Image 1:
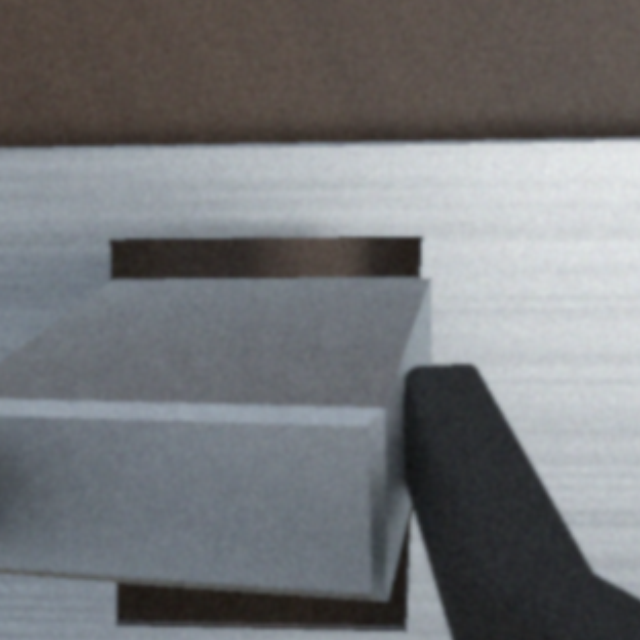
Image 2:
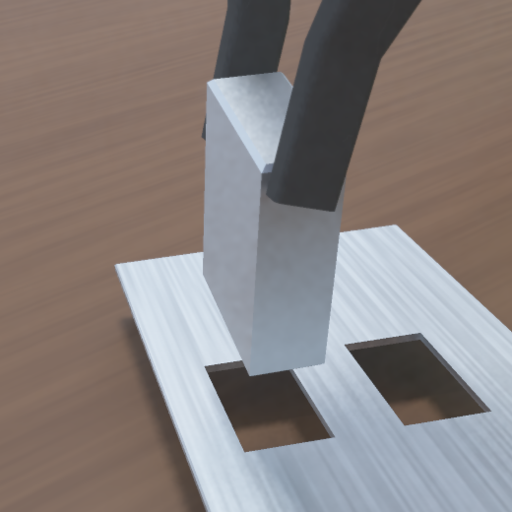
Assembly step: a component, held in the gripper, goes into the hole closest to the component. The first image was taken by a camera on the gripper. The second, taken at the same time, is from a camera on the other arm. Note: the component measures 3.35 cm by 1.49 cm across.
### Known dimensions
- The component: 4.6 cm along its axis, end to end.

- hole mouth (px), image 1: (263, 312)
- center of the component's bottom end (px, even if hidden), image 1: (270, 344)
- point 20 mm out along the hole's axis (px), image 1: (270, 352)
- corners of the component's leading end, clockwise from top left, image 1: (125, 286), (421, 285), (422, 406), (132, 399)
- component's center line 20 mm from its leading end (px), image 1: (230, 400)
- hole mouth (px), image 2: (265, 399)
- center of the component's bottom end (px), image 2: (260, 320)
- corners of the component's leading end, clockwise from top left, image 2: (208, 280), (266, 271), (317, 365), (252, 375)
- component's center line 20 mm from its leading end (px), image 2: (265, 237)
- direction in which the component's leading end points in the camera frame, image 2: [0.00, 0.77, 0.64]
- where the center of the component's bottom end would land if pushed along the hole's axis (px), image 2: (263, 399)
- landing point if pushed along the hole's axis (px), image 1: (263, 309)

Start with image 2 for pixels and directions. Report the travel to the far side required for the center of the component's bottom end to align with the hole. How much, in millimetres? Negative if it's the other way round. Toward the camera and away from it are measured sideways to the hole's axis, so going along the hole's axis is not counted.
0.1

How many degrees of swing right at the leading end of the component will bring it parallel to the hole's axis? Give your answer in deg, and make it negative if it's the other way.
5

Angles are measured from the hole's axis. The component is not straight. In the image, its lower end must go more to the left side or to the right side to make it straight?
right

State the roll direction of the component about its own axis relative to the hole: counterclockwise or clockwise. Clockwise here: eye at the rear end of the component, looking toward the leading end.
counterclockwise

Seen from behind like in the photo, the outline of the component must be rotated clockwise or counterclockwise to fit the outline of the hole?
clockwise

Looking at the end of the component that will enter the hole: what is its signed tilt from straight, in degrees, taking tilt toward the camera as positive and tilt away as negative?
-12°

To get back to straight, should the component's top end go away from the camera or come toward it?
Away

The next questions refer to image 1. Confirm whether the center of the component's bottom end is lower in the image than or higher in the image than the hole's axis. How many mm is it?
0.4 mm higher
